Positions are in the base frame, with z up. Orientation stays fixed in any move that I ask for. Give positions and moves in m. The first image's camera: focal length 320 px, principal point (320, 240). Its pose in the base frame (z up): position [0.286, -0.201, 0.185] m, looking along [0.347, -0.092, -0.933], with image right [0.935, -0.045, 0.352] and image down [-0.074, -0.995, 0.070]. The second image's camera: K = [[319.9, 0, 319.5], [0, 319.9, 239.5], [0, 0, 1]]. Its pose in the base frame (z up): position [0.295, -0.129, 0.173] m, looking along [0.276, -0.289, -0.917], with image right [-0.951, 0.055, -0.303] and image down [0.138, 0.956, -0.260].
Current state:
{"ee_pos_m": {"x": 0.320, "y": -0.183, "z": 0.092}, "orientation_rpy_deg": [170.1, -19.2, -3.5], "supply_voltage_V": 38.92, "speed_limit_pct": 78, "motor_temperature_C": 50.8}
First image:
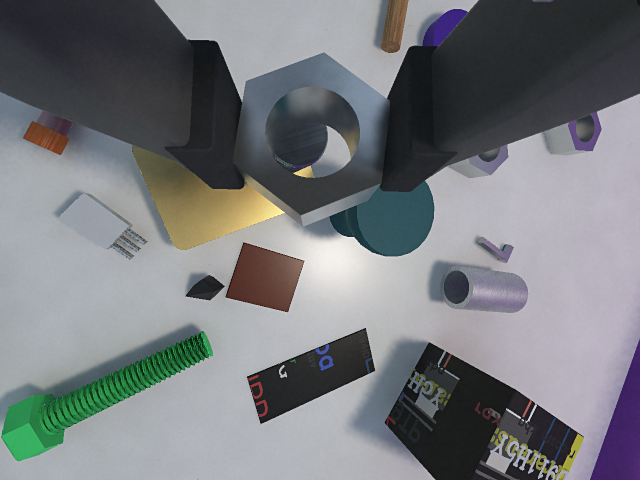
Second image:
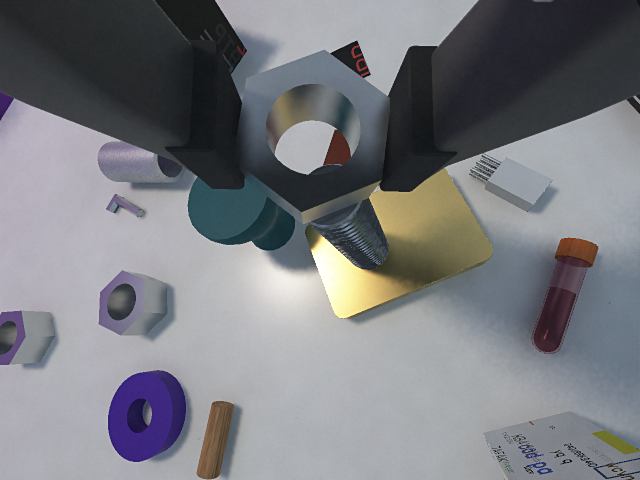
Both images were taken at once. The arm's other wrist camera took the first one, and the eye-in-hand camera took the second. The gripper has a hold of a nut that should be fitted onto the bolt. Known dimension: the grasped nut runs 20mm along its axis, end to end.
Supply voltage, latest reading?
38.92 V
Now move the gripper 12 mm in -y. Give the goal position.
{"x": 0.320, "y": -0.195, "z": 0.092}
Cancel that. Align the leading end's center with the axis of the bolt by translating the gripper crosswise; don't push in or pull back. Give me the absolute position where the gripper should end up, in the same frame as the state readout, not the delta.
{"x": 0.318, "y": -0.173, "z": 0.092}
